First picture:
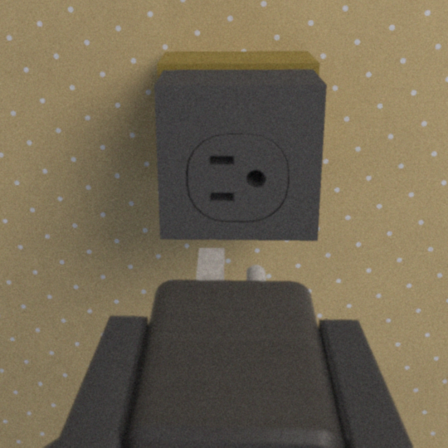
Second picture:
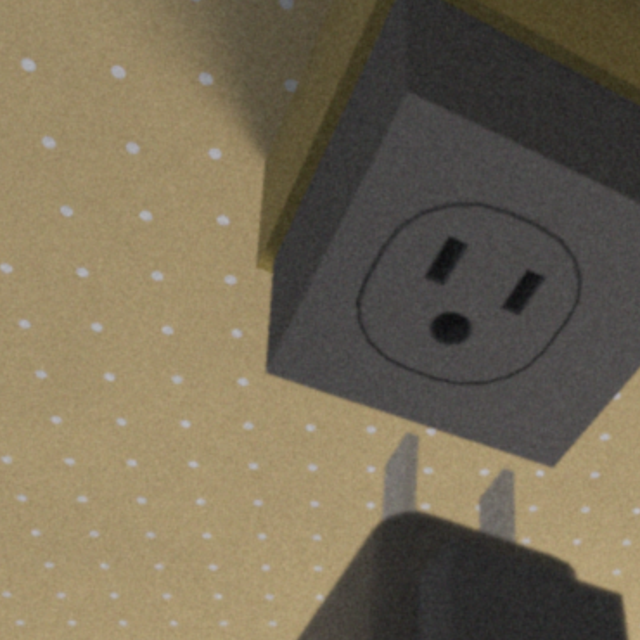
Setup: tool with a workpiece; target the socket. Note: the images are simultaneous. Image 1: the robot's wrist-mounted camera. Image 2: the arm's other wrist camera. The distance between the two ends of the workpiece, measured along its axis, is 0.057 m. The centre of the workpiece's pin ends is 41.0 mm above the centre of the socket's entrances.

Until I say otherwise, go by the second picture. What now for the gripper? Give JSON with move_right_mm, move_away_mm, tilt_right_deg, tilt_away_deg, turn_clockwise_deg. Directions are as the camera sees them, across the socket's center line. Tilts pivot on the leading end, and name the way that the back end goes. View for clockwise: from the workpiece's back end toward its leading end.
{"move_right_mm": 6.3, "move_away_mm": 6.0, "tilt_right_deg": 3, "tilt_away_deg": 3, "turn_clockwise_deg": 1}
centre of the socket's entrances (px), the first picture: (237, 179)
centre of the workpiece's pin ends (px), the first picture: (232, 271)
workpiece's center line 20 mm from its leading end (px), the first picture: (232, 326)
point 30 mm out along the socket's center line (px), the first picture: (240, 221)
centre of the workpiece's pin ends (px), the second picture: (431, 491)
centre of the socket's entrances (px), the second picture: (468, 301)
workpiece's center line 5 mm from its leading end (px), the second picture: (430, 522)
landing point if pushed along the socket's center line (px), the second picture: (423, 270)
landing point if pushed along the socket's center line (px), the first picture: (230, 203)

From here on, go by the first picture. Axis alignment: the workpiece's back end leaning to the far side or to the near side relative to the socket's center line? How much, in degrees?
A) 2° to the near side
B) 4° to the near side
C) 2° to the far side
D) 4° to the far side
D
